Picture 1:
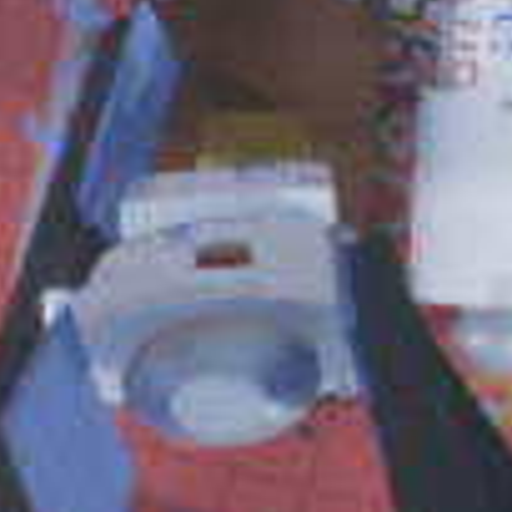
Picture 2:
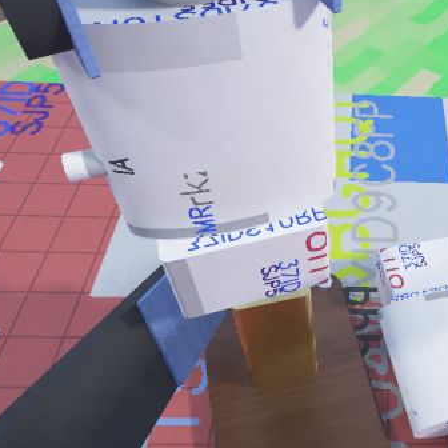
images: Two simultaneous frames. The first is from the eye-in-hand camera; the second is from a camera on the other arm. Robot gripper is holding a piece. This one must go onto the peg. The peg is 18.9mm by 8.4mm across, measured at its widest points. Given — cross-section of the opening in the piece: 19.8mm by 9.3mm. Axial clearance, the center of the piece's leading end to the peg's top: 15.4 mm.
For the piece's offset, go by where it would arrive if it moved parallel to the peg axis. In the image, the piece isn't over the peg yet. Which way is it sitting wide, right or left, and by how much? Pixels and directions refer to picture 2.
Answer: Left, 3.0 mm
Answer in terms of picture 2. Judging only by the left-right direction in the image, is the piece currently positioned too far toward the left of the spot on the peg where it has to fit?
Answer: Yes
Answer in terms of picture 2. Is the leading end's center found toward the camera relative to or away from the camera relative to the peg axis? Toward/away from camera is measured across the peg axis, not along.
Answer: toward
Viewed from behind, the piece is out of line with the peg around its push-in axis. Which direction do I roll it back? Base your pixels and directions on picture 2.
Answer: Clockwise
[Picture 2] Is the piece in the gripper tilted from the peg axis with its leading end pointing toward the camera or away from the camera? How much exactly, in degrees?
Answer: toward, 1°
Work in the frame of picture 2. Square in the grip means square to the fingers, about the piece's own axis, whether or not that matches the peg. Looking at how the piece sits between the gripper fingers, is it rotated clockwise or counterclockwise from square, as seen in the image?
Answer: Clockwise
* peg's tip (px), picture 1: (253, 182)
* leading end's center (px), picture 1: (234, 232)
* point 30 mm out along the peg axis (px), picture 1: (252, 229)
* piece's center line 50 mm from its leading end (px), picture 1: (225, 333)
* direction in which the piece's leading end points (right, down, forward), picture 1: [-0.01, -0.34, 0.94]
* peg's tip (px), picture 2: (269, 288)
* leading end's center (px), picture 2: (250, 265)
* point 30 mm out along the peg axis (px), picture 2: (253, 200)
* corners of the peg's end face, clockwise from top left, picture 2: (226, 282), (305, 267), (312, 294), (231, 311)
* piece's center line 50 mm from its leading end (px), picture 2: (202, 47)
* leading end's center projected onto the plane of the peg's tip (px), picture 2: (259, 305)
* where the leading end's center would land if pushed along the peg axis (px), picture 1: (235, 208)
